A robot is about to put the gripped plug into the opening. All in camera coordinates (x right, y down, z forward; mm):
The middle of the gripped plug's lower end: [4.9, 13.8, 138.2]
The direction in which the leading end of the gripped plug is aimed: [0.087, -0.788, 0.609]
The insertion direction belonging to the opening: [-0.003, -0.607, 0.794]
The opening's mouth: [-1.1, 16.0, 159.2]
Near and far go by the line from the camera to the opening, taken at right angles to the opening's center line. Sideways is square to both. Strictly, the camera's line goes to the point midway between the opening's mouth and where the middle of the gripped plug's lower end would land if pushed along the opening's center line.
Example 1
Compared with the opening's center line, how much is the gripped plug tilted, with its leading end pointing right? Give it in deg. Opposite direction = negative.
6
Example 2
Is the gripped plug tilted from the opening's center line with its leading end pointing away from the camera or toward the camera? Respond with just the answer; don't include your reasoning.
toward
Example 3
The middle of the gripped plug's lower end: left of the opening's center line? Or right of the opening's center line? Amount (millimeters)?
6.2 mm right
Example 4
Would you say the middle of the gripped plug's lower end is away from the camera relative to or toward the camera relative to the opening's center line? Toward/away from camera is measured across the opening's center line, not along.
toward
